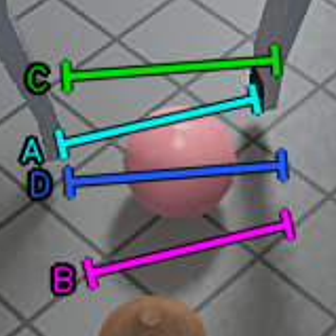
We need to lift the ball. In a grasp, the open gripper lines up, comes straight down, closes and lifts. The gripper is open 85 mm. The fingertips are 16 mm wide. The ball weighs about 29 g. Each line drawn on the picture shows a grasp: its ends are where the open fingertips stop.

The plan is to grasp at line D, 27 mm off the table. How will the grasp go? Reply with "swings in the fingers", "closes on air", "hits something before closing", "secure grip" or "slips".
secure grip
